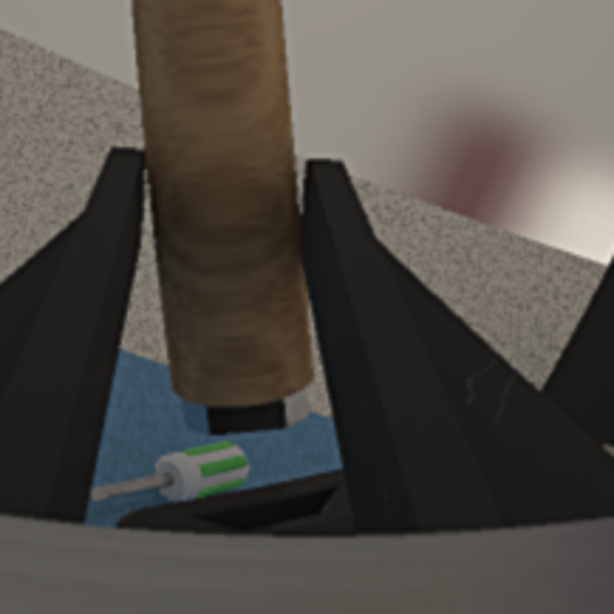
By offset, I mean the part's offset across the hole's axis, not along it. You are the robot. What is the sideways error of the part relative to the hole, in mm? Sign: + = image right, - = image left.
-5.6 mm
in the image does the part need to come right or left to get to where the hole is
right
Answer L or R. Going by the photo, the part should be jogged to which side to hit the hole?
R
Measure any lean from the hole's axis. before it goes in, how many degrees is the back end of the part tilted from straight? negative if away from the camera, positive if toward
-8.1°
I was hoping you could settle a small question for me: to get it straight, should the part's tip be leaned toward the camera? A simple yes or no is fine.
No
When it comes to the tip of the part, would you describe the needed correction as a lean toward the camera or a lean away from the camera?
Away
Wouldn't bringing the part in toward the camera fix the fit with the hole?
Yes
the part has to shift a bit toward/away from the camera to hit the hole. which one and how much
toward, 6.5 mm
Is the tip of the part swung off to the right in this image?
Yes.
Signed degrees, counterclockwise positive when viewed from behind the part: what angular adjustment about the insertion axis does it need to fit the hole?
+20.3
